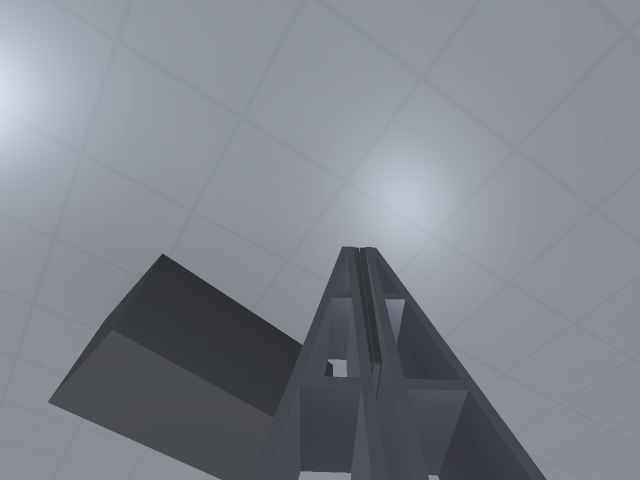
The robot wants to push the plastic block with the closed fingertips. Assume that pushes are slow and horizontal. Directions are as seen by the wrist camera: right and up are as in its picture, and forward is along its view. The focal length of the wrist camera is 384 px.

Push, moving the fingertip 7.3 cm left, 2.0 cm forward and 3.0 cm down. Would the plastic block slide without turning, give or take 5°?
No

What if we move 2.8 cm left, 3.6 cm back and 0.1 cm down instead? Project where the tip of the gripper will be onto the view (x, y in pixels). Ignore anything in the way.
[216, 287]

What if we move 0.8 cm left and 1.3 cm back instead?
[329, 271]

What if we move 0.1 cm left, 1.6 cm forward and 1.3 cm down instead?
[350, 304]

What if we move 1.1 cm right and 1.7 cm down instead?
[399, 332]
